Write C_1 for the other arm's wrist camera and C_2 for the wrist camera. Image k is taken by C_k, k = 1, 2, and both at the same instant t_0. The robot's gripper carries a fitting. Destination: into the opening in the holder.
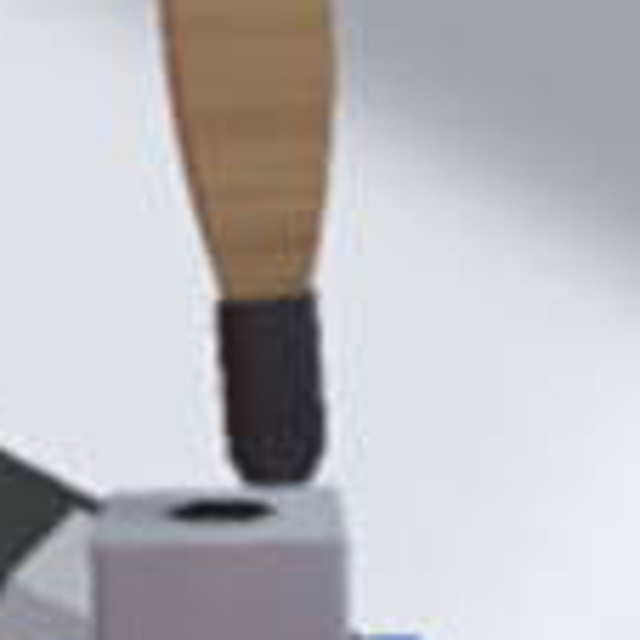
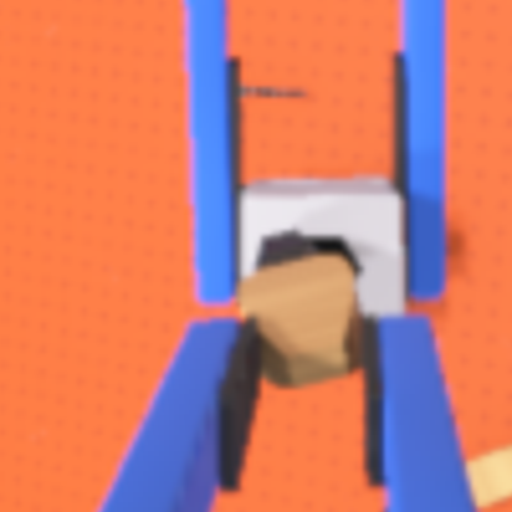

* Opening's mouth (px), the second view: (323, 269)
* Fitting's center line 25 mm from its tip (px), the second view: (294, 288)
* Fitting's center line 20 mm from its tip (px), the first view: (264, 276)

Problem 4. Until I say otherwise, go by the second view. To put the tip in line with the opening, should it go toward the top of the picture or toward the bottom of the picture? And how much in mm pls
2 mm down

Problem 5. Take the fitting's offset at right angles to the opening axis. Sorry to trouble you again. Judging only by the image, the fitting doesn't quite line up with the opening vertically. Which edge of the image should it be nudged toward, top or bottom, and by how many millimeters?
Bottom, 2 mm
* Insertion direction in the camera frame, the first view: [0.03, 0.97, 0.24]
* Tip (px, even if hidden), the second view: (285, 258)
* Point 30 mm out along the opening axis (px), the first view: (209, 205)

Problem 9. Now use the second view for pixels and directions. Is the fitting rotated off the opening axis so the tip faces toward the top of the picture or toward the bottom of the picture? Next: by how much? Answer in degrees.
0.3° up

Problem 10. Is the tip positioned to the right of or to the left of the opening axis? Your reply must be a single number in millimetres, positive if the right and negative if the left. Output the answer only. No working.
-6

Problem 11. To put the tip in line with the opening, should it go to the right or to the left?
Right
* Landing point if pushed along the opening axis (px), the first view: (280, 515)
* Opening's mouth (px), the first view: (221, 510)
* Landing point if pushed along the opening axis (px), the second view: (285, 254)
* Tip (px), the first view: (279, 481)

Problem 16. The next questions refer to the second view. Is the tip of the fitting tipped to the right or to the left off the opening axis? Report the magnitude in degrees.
2.6° left

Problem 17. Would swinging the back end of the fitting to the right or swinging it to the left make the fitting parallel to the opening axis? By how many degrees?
2.6° left
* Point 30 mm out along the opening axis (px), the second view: (329, 307)
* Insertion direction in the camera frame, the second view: [-0.05, -0.13, 0.99]
